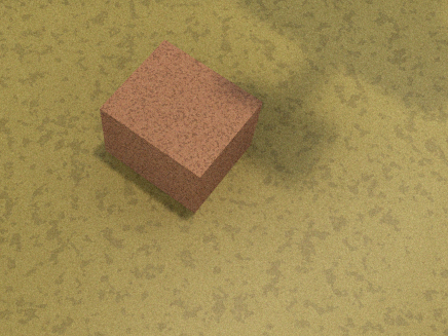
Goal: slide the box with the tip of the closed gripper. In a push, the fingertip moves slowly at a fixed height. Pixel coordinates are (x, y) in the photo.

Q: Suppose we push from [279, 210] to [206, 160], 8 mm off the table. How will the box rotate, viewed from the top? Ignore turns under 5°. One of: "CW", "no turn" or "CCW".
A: no turn
